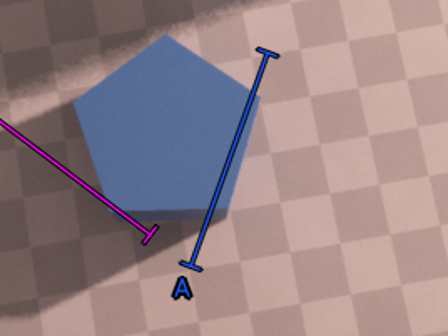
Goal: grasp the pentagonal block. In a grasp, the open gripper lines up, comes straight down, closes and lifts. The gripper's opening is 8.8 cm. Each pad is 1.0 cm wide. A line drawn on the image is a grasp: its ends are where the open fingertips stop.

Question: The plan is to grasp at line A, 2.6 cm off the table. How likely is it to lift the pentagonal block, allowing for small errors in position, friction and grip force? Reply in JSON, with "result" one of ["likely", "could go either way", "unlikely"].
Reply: {"result": "likely"}
